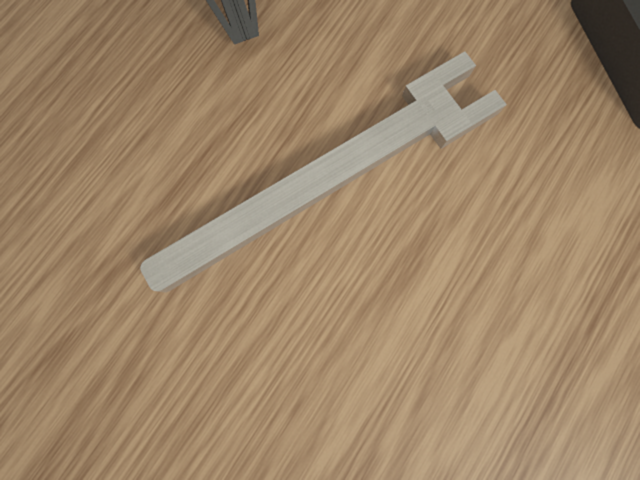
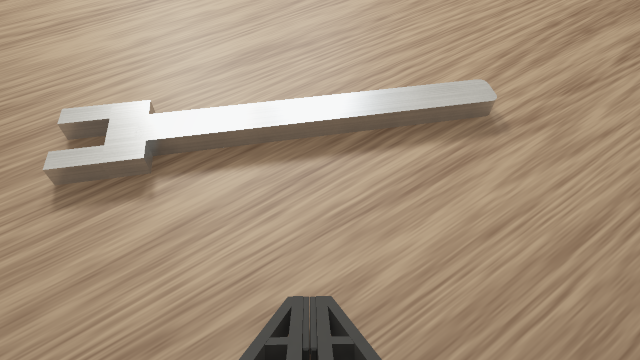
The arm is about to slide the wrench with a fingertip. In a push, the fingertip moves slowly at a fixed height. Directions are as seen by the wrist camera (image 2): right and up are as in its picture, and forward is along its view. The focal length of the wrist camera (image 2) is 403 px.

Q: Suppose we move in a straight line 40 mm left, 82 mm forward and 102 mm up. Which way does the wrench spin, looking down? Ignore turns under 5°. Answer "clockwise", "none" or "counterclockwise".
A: clockwise

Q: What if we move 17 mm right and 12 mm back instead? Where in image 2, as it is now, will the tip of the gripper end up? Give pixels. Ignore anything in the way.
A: (371, 319)

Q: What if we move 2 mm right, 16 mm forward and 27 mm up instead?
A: (317, 210)

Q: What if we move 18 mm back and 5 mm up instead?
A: (307, 308)
